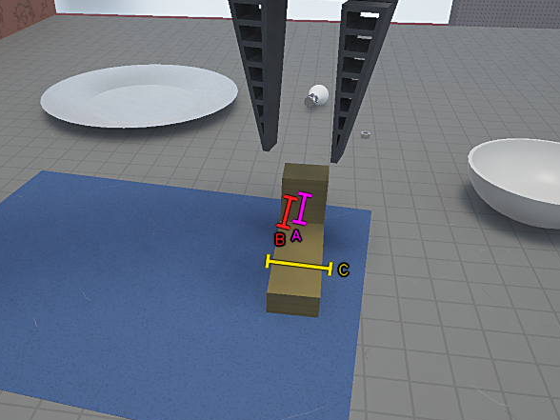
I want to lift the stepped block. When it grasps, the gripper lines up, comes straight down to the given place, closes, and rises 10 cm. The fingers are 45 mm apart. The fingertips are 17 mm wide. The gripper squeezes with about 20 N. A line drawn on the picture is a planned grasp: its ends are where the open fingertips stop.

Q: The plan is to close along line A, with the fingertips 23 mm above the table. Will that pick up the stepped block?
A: Yes
